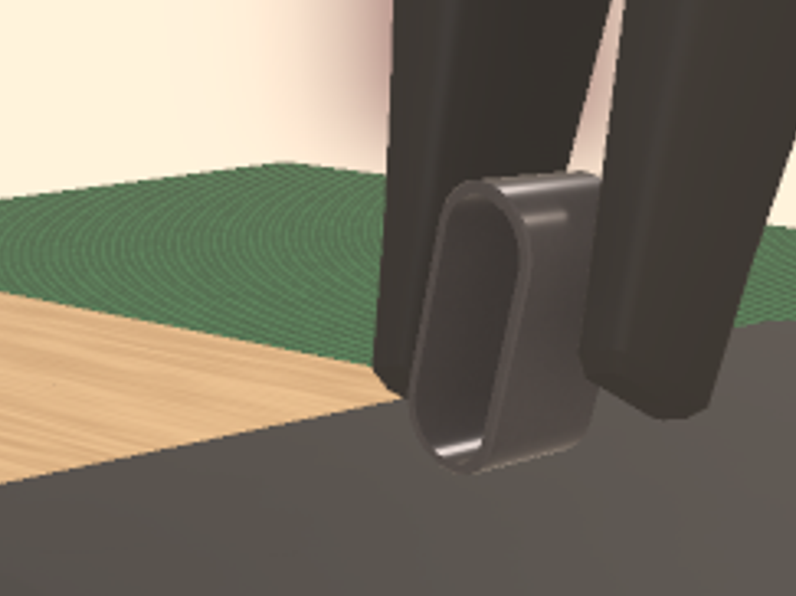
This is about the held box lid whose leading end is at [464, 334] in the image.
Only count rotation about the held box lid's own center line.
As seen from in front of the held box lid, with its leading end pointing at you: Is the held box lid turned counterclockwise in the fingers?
No
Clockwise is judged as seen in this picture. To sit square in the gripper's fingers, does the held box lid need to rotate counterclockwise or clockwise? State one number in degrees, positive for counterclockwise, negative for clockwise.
30
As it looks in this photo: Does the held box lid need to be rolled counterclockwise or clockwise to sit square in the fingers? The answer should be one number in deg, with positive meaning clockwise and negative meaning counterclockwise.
-30
